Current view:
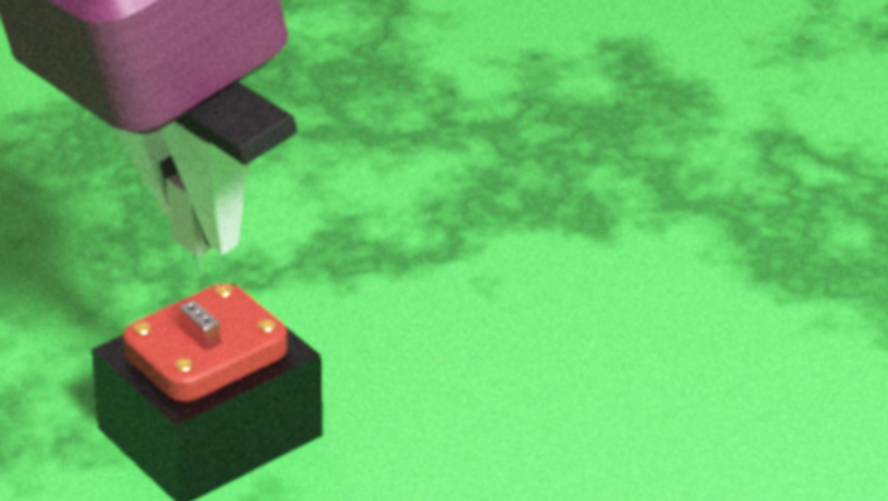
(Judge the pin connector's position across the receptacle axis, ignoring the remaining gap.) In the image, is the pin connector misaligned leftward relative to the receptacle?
Yes
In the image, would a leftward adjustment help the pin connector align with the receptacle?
No
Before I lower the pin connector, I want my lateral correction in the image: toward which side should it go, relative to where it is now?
The right.
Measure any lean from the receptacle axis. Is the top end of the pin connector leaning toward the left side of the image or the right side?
Left side
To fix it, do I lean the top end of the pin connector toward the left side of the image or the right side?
Right side
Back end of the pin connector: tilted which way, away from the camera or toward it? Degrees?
Away from the camera, 3°
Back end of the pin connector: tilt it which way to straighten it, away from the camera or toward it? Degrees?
Toward the camera, 3°
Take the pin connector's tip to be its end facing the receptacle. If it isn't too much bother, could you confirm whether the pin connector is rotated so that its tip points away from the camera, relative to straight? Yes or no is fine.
No
